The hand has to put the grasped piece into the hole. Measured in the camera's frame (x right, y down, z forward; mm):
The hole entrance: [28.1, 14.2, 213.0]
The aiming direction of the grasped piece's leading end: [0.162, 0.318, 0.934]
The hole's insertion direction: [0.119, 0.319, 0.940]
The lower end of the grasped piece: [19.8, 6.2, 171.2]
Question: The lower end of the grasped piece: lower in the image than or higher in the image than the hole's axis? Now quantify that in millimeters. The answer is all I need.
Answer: Lower, 5.8 mm

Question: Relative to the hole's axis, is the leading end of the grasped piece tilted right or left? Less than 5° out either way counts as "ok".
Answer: ok

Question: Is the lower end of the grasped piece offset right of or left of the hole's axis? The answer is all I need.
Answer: Left
